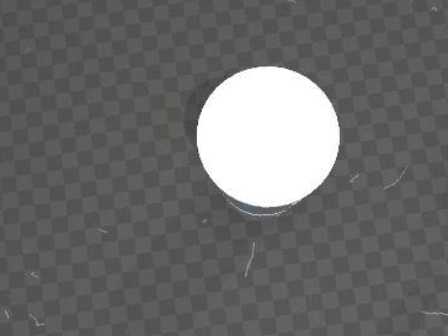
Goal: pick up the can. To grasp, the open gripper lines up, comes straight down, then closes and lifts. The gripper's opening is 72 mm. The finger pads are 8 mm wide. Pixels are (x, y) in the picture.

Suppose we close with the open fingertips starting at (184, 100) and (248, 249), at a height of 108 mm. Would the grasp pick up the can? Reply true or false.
false
